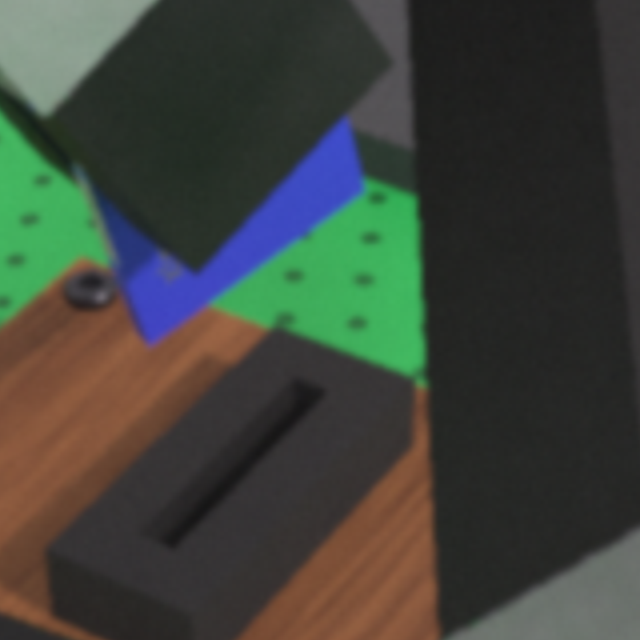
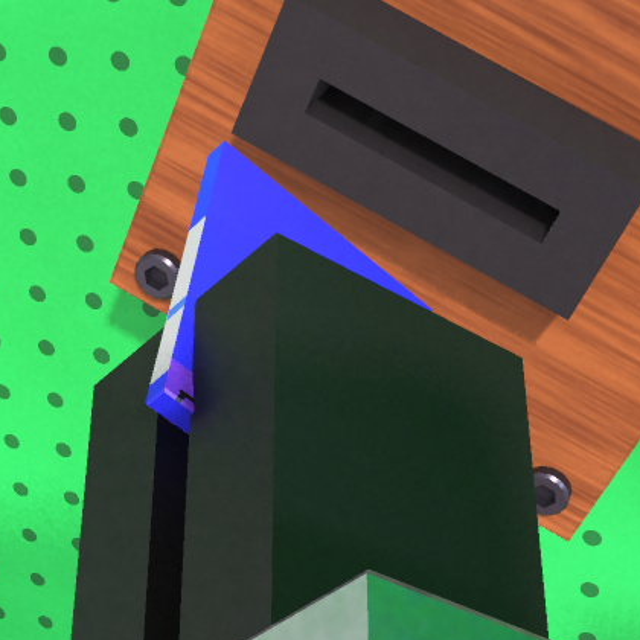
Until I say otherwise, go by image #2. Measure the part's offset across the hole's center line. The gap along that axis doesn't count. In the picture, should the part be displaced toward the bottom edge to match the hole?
Yes
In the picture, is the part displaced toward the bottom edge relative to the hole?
No
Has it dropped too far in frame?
No
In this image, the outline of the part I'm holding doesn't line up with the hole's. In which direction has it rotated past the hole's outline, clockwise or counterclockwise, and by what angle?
Clockwise, 22°.
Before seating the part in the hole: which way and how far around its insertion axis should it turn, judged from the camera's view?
counterclockwise 22°
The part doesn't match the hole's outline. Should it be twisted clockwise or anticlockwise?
anticlockwise
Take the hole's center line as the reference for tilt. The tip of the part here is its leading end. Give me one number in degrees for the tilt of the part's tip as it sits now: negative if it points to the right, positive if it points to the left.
+15°
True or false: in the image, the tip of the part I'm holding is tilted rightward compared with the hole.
False
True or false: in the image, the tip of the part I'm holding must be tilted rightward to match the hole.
True
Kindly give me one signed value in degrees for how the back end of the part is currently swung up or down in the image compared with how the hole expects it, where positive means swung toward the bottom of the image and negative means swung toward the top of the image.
+7°
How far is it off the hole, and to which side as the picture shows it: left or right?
4 mm to the left
